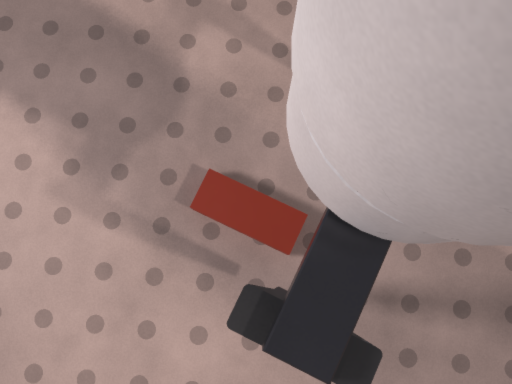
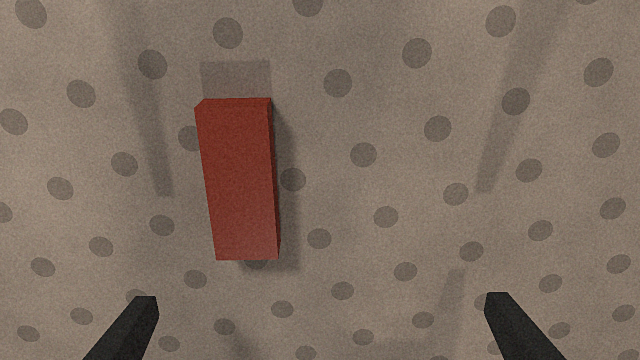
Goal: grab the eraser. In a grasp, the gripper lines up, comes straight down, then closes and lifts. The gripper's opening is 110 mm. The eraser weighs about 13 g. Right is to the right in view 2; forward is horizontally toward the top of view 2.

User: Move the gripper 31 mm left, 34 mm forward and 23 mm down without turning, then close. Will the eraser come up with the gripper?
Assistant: Yes.
